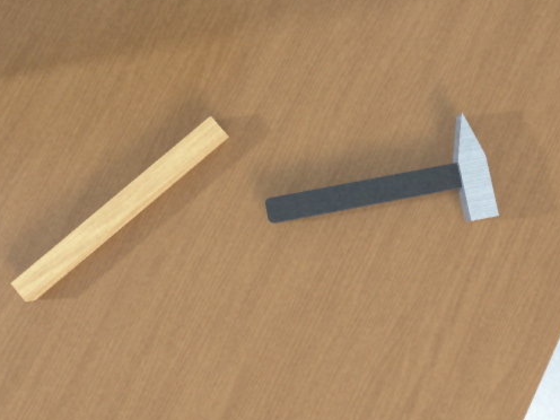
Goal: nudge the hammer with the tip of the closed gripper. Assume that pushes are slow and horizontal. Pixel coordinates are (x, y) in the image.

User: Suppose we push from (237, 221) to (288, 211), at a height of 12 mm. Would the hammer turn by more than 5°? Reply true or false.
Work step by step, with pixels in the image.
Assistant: In the image, it goes mostly right.
The center of mass is at (460, 178).
The push's line passes through the center of mass.
Pushing right, through the center of mass, slides it with almost no turn.
Answer: false
